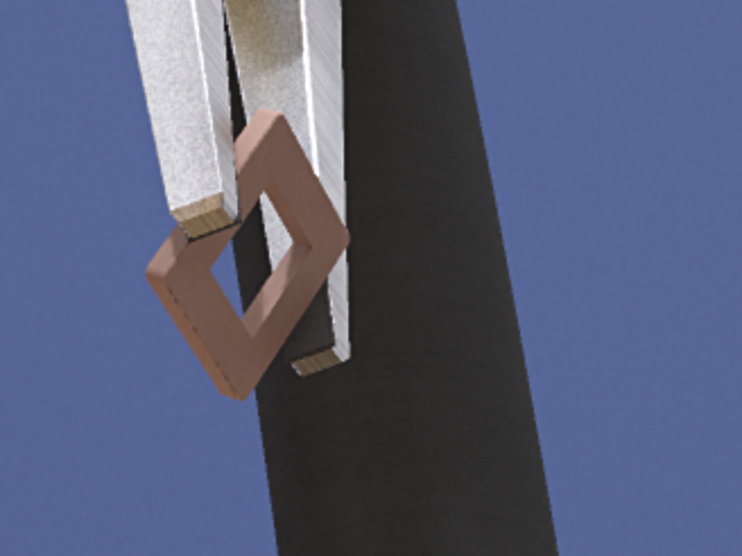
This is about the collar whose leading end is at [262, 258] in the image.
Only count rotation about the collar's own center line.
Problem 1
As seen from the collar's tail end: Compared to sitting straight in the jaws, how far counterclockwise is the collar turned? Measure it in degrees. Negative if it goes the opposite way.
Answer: 5
